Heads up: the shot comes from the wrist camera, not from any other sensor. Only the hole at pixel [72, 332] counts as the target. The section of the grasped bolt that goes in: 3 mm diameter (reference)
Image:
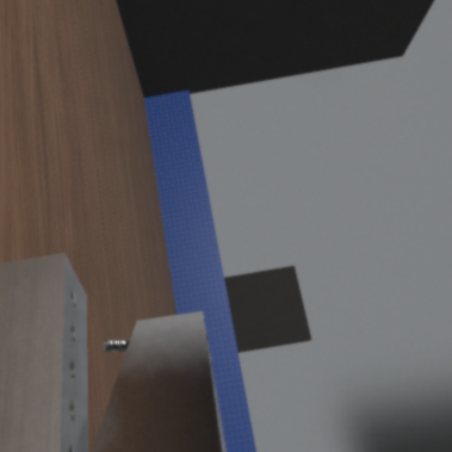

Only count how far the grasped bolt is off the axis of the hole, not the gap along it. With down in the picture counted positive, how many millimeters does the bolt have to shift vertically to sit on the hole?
-4.7 mm
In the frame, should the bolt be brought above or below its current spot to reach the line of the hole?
Above
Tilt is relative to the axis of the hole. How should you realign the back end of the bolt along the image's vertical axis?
Tilt it up
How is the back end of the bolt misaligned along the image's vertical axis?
Tilted down
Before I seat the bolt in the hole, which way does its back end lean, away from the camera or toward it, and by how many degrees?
Toward the camera, by 12.0 degrees.
